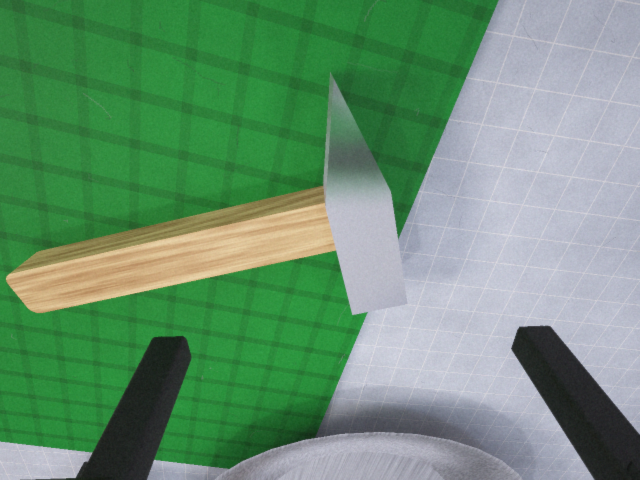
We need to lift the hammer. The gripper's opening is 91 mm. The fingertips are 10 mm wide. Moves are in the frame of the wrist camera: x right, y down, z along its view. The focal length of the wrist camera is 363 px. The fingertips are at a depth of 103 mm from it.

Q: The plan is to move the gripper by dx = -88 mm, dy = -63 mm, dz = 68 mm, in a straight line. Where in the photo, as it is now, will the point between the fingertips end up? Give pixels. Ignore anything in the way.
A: (152, 165)

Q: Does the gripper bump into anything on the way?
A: Yes.

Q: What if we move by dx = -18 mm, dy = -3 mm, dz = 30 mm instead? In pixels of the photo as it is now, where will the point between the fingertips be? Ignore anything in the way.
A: (296, 308)
